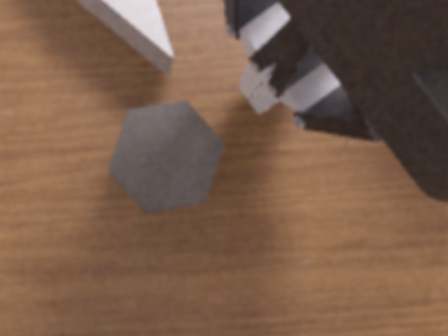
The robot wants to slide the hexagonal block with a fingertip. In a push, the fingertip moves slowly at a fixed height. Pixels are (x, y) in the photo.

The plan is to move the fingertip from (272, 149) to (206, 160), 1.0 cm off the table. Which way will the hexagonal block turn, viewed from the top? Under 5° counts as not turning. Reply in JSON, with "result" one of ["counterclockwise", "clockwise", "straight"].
{"result": "straight"}
